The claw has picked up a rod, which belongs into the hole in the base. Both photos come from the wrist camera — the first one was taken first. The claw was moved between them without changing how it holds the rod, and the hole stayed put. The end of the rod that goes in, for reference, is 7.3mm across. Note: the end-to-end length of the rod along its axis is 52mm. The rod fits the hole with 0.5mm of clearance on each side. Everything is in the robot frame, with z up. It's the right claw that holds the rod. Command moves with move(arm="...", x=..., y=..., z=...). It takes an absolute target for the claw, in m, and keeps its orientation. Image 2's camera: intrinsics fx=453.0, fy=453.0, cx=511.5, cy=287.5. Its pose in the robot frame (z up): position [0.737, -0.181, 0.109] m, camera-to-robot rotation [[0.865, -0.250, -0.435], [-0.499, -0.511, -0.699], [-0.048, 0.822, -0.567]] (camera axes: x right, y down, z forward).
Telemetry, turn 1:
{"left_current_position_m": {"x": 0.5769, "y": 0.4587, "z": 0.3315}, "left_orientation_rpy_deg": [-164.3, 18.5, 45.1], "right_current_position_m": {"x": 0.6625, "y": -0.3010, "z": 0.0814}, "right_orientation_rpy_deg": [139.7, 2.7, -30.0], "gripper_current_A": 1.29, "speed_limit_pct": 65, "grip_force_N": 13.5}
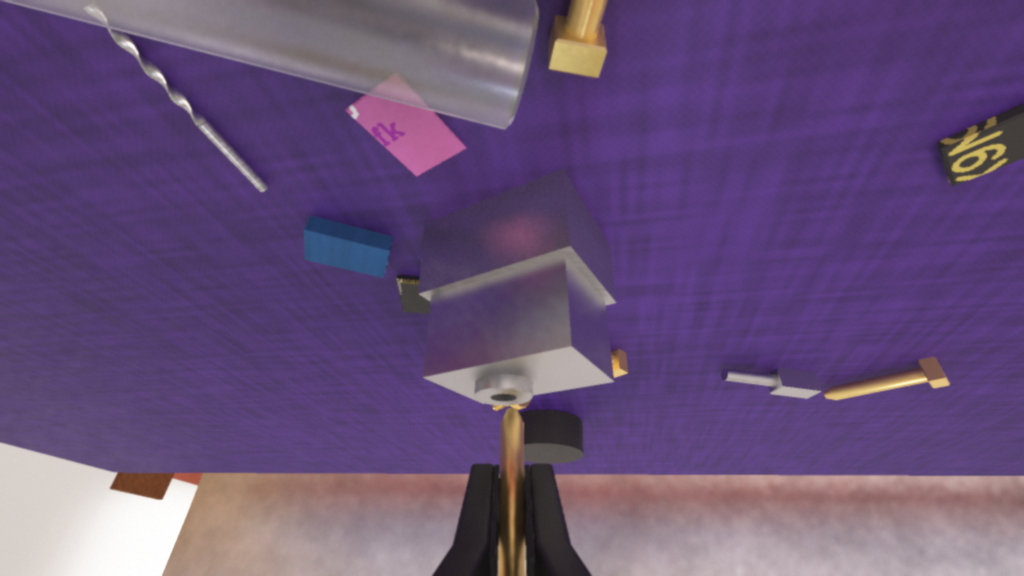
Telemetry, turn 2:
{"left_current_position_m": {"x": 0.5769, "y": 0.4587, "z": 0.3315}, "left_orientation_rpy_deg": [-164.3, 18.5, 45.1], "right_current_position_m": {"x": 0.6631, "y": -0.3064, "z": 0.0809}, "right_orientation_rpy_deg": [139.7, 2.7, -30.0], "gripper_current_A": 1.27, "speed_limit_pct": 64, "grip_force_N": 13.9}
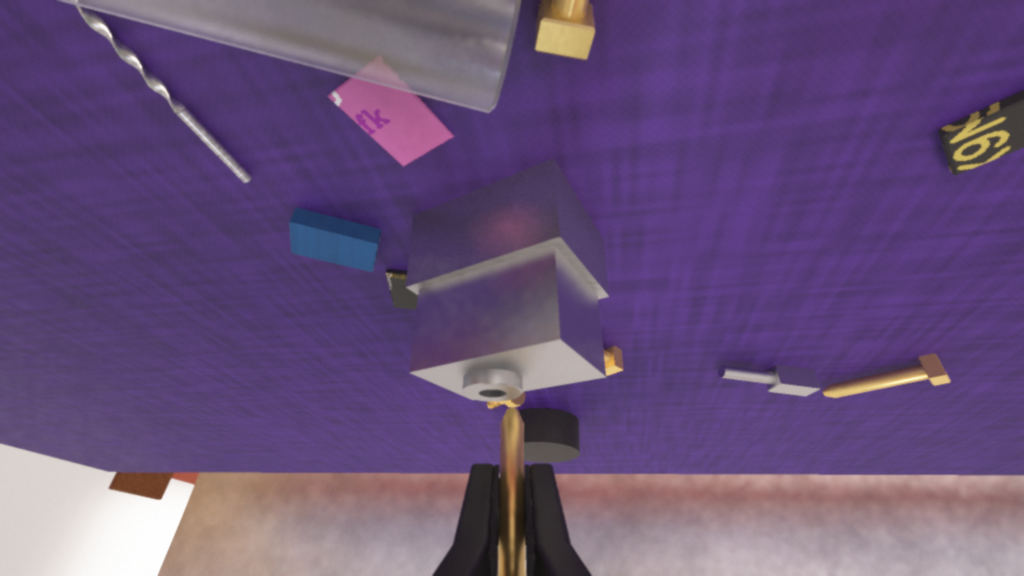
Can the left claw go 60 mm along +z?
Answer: move(arm="left", x=0.5769, y=0.4587, z=0.3915)
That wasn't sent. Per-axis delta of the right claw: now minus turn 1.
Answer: {"x": 0.0006, "y": -0.0054, "z": -0.0005}
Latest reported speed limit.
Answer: 64%
